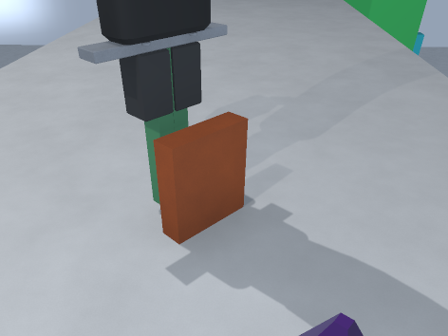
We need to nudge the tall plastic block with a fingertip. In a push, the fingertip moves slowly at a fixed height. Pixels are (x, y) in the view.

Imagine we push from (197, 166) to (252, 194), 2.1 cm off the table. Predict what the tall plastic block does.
It slides, and turns clockwise by about 55° (seen from above).
